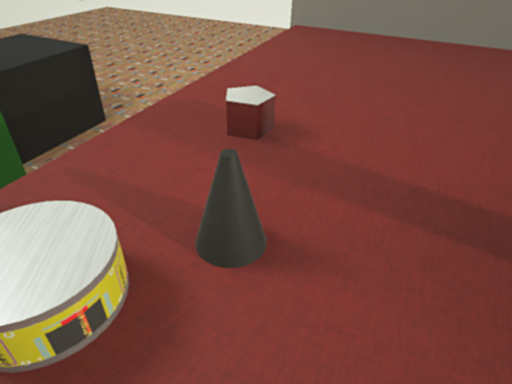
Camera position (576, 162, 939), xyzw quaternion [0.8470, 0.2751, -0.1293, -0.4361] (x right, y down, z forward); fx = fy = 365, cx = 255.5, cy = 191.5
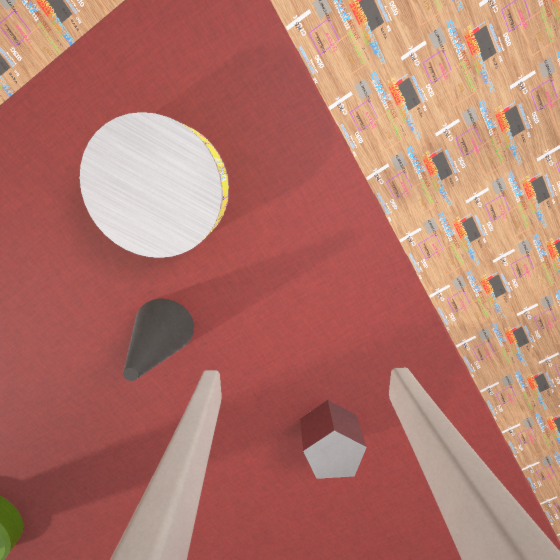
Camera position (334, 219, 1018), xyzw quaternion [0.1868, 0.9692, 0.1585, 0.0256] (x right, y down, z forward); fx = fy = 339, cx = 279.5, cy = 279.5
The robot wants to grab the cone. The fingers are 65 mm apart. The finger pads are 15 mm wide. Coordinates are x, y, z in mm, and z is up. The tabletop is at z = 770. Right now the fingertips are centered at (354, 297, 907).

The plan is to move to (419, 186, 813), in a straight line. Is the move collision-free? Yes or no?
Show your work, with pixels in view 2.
Path of the gripper's tip: (305, 383) to (118, 167)
Height above the table: 137 mm to 43 mm
Nothing is in the way.
Answer: Yes

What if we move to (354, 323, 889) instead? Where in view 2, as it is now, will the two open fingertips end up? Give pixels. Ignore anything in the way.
(251, 405) and (392, 403)

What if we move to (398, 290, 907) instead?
(111, 408) and (277, 405)

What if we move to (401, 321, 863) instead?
(172, 398) and (292, 396)

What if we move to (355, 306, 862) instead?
(238, 345) and (363, 344)

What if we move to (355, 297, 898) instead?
(221, 371) and (379, 369)

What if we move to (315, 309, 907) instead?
(325, 379) and (495, 376)

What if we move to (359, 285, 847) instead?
(220, 302) and (339, 301)

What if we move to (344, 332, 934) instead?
(277, 505) and (469, 501)
